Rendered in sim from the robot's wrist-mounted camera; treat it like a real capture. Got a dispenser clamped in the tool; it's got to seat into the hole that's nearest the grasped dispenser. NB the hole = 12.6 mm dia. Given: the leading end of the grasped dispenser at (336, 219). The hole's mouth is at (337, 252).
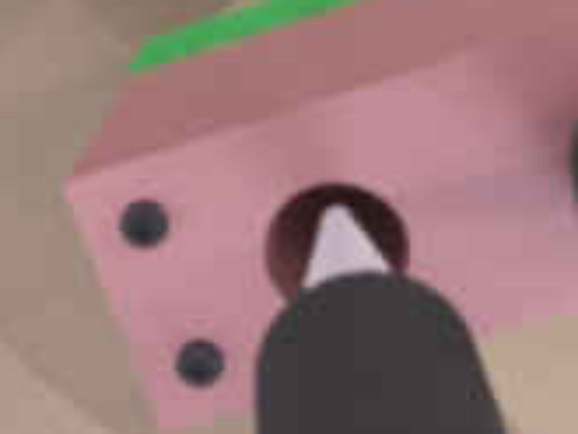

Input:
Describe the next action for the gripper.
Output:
Tilt the dispenser's rear end 6° left and 3° away from the camera, pivoting on its tip. Shift the dispenser 0.6 mm right and 3.1 mm away from the camera. Then guide it straight in.
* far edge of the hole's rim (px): (324, 319)
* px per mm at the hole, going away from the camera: 11.0
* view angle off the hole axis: 20°
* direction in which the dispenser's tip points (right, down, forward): [-0.11, -0.27, 0.96]

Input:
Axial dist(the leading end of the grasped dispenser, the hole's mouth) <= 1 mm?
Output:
yes
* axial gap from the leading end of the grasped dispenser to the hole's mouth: 0.3 mm
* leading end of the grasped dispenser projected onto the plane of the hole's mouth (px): (336, 217)
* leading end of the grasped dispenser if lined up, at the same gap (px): (336, 253)
